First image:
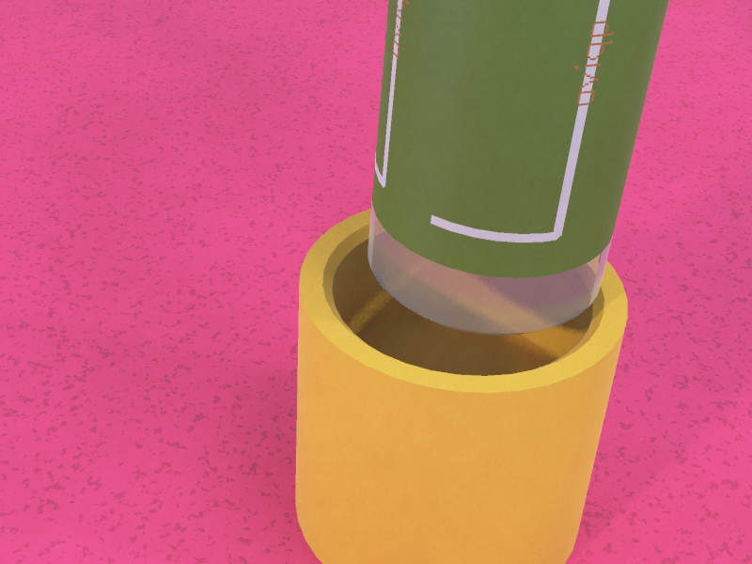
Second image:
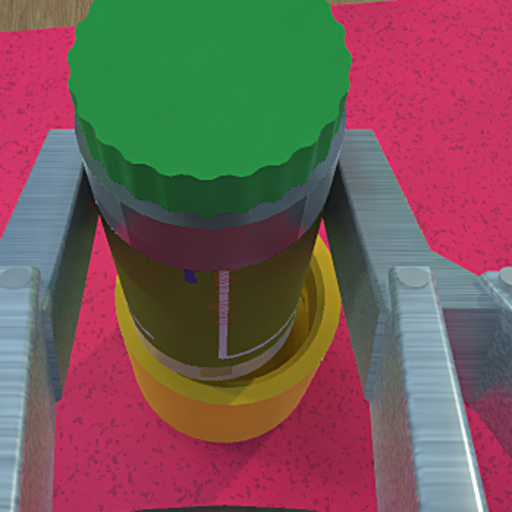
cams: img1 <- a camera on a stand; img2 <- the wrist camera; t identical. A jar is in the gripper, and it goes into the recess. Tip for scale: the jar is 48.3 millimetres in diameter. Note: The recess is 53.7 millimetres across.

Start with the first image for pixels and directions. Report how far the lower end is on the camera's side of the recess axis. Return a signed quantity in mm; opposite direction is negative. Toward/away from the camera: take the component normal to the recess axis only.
-4.5

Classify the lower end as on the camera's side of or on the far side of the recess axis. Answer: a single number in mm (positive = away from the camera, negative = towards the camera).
+4.5

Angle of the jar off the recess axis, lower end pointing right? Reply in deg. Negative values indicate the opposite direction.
-1

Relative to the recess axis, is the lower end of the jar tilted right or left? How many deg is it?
left, 1°

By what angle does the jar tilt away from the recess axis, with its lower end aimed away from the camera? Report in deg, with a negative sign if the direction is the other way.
+1
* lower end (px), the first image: (483, 267)
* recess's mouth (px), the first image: (463, 284)
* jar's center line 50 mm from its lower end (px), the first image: (518, 43)
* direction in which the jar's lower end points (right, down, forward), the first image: [-0.07, 0.80, 0.59]
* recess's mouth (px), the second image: (227, 290)
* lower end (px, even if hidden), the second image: (213, 300)
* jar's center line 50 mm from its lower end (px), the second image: (211, 226)
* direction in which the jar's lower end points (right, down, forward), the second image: [0.02, 0.48, 0.88]
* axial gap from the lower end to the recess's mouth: 1.7 mm
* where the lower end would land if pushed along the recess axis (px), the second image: (213, 302)
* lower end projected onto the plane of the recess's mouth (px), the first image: (482, 274)

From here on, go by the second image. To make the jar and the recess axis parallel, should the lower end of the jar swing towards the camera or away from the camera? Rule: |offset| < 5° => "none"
none

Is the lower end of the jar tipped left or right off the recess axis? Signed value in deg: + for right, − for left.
+1

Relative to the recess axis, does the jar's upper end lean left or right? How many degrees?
left, 1°
